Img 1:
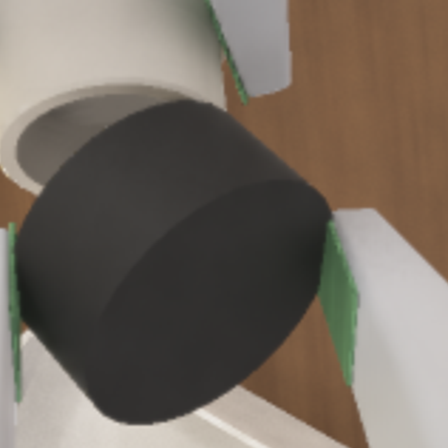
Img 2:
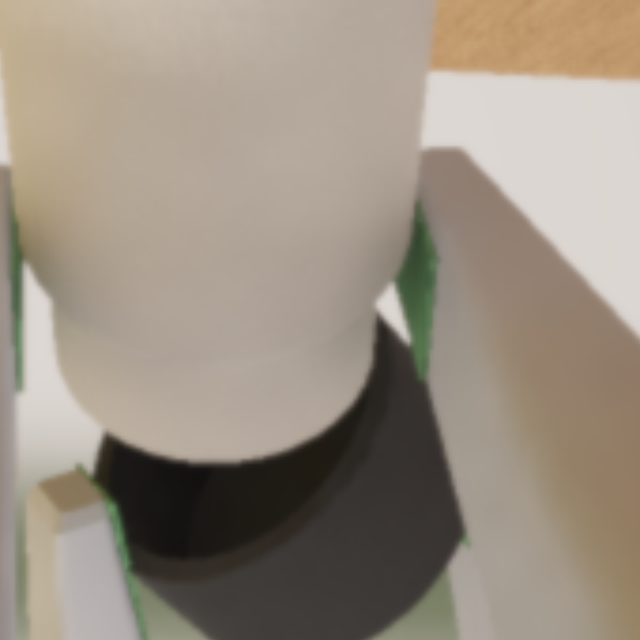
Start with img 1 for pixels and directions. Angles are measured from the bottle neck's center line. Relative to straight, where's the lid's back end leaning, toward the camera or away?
It's leaning toward the camera.

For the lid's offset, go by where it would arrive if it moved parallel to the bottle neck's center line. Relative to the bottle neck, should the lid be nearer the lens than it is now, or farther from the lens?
Farther

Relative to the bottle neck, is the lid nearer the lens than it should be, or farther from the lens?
Nearer

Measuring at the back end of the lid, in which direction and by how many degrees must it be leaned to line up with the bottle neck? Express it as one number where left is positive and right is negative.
+32°

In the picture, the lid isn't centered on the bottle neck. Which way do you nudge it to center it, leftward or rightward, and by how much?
Leftward, 1.9 mm

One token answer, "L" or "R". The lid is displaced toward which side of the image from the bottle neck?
R

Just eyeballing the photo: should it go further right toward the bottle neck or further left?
It should go further left.
